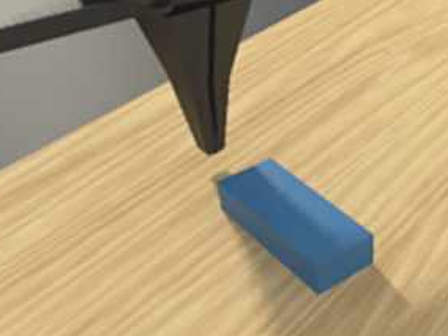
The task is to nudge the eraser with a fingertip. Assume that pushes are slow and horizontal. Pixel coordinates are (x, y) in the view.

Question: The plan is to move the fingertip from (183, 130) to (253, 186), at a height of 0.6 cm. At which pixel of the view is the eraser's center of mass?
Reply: (292, 221)

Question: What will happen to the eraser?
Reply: It slides along with almost no turn.
